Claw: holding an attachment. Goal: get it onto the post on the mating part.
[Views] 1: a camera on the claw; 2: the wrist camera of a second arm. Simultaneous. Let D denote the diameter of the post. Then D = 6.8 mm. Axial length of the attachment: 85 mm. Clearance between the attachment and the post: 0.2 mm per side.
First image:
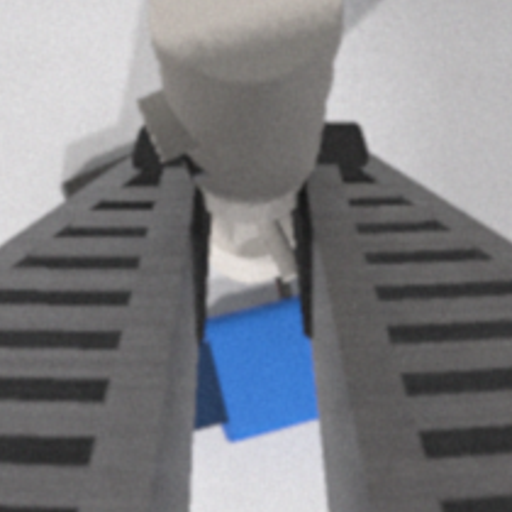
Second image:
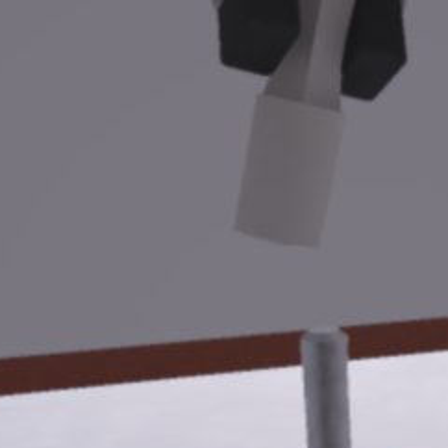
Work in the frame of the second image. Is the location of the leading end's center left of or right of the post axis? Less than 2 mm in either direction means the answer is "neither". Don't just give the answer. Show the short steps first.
Leading end at (276, 237), post at (323, 329)
Gap along the axis ≈ 11.6 mm
Pushed straight on, it lands at (281, 310)
Its miss has a component of 40.4 px left
Scale that way ≈ 6.46 px/mm
Offset = 40.4 / 6.46 = 6.3 mm
Final answer: left
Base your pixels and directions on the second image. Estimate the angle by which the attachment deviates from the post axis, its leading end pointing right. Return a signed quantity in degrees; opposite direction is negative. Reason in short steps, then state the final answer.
Leading end at (276, 237)
30 mm back along its center line: (314, 38)
If it were straight, that would be at (263, 33)
The difference has a component of 50.8 px right
At about 6.69 px/mm, that's 50.8 / 6.69 = 7.6 mm
Its rear end leans asin(7.6 / 30) = 15° that way, so its leading end points left
Final answer: -15
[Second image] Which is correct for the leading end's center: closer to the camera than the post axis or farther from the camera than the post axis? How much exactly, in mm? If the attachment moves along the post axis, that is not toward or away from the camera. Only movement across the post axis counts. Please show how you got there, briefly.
The second image: leading end at (276, 237), post at (323, 329)
The first image: leading end at (250, 233), post at (237, 119)
Let g be the gap along the axis, d the offset away from the second image's camera, and s the offset to the right in the second image
s ≈ -6.2 mm
In the second image it looks 14.8 mm out along the axis: 0.98 g + 0.2 d = 14.8
In the first image it looks -8.7 mm out along the axis: 0.28 g - 0.85 d - 0.44 s = -8.7
Solving: g = 11.6 mm, d = 17.3 mm
Final answer: farther, 17.3 mm
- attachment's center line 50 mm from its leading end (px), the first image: (248, 135)
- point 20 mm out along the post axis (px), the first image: (268, 93)
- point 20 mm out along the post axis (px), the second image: (315, 188)
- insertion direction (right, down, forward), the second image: [0.04, 0.95, 0.31]
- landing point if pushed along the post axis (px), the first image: (233, 239)
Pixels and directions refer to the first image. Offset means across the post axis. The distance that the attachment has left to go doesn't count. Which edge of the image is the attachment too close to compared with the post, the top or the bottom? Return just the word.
bottom
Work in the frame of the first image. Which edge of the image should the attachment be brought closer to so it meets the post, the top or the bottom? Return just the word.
top
